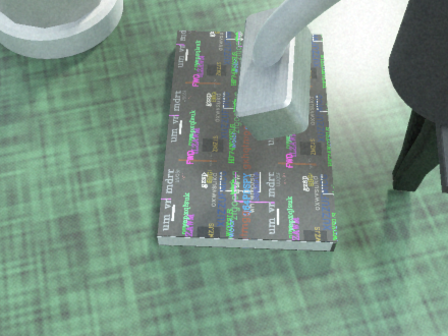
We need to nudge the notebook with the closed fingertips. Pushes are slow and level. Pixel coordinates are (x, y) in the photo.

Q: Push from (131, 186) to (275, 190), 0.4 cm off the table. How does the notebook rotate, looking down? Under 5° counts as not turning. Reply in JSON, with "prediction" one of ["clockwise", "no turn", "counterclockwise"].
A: {"prediction": "counterclockwise"}
